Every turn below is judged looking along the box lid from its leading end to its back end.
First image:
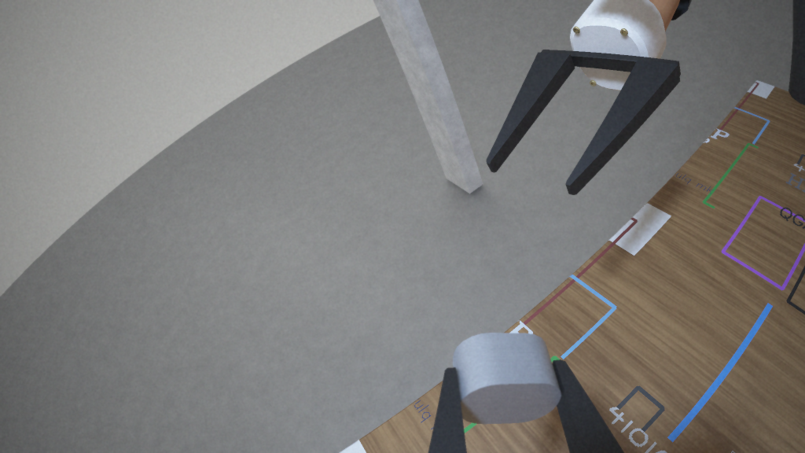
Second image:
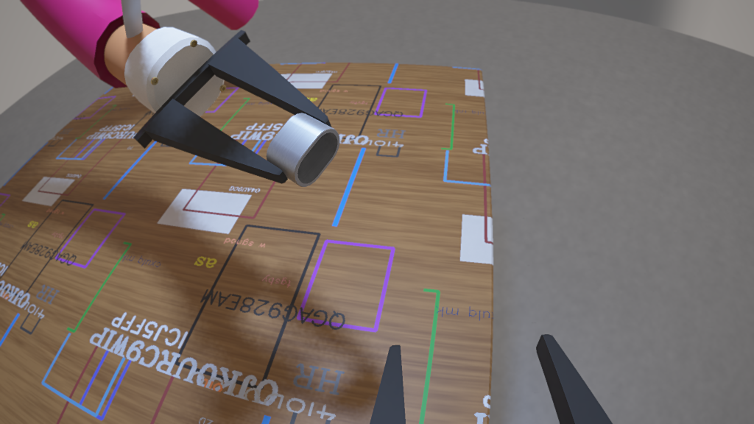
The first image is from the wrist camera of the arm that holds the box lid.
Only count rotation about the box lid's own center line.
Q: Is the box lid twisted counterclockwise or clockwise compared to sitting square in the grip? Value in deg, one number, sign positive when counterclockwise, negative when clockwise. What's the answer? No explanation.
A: 5.5

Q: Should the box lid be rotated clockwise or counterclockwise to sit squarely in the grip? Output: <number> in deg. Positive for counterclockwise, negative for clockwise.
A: -5.5
